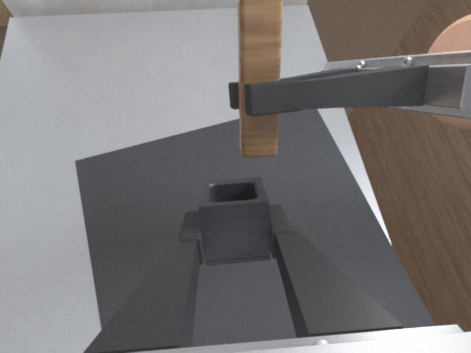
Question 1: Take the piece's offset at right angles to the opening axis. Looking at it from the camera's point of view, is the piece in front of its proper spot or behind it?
behind
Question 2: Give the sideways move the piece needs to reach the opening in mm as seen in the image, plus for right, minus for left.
-13.2 mm
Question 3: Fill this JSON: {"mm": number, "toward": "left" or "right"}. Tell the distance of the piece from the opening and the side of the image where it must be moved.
{"mm": 13.2, "toward": "left"}
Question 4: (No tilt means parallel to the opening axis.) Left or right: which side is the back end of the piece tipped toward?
Right
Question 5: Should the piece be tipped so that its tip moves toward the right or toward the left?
Its tip should move toward the right.
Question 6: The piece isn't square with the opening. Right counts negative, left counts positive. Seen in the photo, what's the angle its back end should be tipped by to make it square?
3°
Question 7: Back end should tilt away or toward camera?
away
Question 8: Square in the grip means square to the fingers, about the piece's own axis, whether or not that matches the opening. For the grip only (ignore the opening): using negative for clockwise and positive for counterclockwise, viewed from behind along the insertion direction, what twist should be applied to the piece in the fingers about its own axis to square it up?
12°
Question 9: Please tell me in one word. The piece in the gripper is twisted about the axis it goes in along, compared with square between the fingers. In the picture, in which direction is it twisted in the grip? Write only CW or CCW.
CW
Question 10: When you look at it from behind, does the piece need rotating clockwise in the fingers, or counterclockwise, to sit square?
counterclockwise
